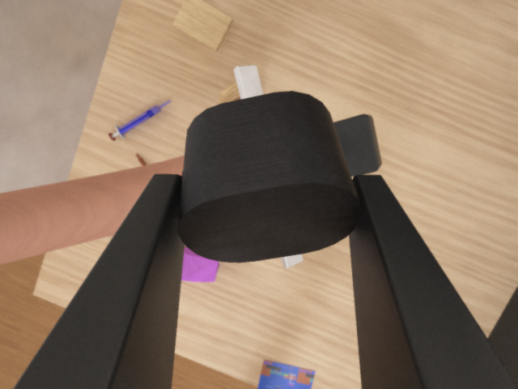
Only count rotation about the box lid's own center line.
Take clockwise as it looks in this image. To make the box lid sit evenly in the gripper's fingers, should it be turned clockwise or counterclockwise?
Clockwise

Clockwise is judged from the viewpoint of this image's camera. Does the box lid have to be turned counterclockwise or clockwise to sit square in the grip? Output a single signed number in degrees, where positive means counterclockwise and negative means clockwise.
-10
